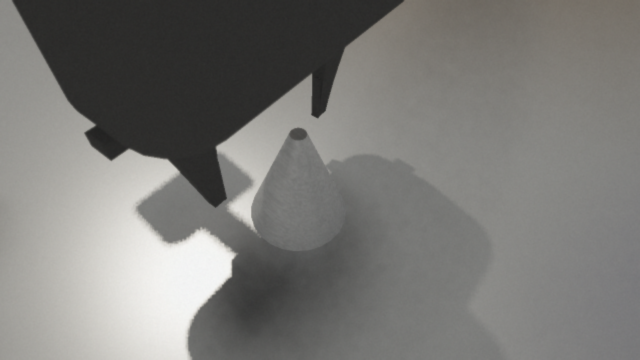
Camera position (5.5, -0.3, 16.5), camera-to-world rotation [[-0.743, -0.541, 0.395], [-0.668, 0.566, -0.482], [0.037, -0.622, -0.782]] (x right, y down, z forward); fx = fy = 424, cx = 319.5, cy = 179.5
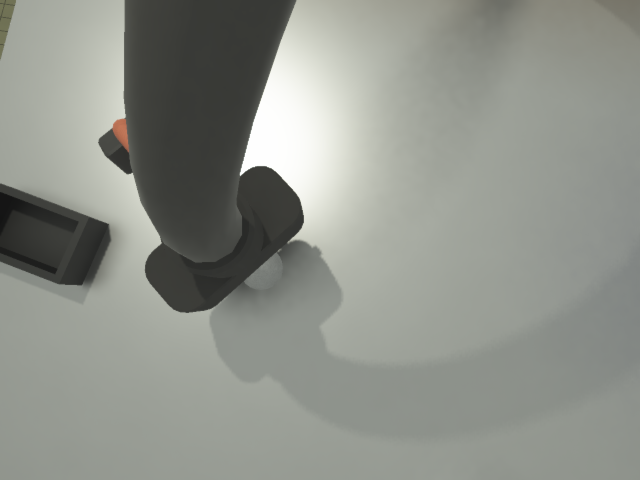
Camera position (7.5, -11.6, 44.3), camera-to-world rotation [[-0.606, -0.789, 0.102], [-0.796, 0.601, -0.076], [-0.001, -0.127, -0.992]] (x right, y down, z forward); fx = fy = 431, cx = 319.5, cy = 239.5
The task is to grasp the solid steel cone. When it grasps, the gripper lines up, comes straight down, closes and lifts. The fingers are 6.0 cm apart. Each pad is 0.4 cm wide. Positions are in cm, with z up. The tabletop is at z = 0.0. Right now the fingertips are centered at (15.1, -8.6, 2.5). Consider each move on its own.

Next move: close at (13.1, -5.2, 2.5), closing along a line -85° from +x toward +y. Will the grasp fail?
Yes

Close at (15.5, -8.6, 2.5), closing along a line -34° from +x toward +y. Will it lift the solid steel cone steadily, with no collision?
No

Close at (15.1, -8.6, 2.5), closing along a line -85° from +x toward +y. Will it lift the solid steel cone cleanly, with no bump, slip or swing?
No.

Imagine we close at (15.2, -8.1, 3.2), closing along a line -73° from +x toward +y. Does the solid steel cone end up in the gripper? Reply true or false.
false

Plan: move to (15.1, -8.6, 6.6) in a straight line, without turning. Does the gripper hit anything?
No
